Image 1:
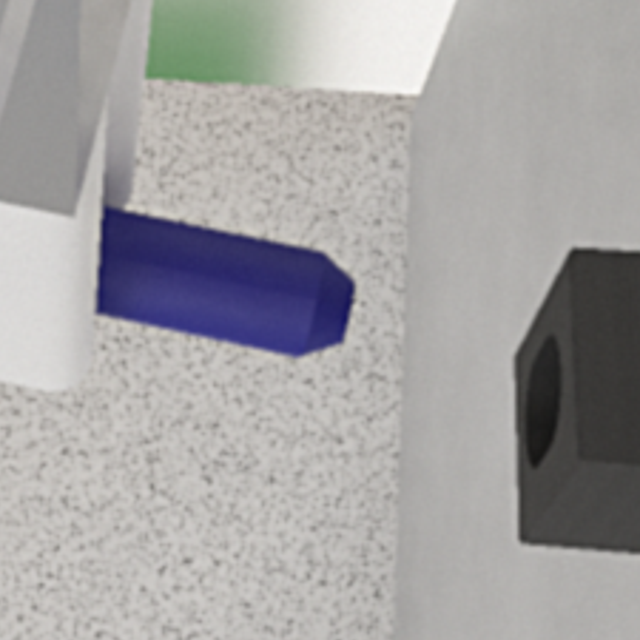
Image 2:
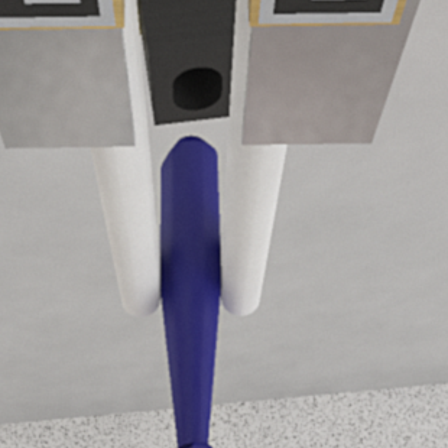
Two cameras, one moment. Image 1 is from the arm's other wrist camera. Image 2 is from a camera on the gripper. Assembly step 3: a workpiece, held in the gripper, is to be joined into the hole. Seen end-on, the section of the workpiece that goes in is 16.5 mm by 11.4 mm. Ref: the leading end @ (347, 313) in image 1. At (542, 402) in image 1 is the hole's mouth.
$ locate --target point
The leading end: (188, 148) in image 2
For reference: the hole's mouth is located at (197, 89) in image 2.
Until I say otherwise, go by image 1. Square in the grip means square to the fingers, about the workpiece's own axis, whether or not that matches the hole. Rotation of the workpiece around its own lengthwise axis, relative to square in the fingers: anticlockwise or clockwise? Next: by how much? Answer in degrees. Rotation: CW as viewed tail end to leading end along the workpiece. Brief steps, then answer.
Across its leading end, its midline runs from (340, 344) to (353, 281)
Square in the fingers, that would run from (342, 342) to (351, 284)
So it's rolled about 21° clockwise
Answer: Clockwise, 21 degrees
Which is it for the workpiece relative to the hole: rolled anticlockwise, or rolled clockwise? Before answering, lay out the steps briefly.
Across its leading end, its midline runs from (340, 344) to (353, 281)
Matched to the hole, that would run from (342, 342) to (351, 284)
So it's rolled about 21° clockwise
Answer: Clockwise
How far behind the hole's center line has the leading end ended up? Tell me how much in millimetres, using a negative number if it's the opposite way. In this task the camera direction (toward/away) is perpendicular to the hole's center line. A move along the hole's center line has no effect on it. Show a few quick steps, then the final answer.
Image 1: leading end at (347, 313), hole at (542, 402)
Image 2: leading end at (188, 148), hole at (197, 89)
Let g be the gap along the axis, d the offset away from image 1's camera, and s the offset downward in image 1
s ≈ -8.0 mm
In image 1 it looks 20.2 mm out along the axis: 0.98 g + 0.21 d = 20.2
In image 2 it looks -4.3 mm across the axis (right is positive): -0.5 d + 0.86 s = -4.3
Solving: g = 21.7 mm, d = -5.2 mm
Answer: -5.2
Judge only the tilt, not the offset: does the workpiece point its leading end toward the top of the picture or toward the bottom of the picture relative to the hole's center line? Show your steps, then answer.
Leading end at (347, 313)
20 mm back along its center line: (162, 274)
If it were straight, that would be at (158, 300)
The difference has a component of 26.1 px toward the top of the picture
At about 9.27 px/mm, that's 26.1 / 9.27 = 2.8 mm
Its tail end leans asin(2.8 / 20) = 8° that way, so its leading end points toward the bottom of the picture
Answer: Down
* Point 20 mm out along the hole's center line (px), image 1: (354, 388)
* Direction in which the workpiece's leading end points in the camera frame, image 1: [0.97, 0.21, -0.11]
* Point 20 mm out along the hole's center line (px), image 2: (209, 157)
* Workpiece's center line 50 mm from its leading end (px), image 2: (191, 348)
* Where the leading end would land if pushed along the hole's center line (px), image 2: (176, 72)
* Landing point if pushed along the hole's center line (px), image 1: (557, 327)
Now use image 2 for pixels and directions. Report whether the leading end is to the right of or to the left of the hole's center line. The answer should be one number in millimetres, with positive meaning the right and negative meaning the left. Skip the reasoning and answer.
-4.4
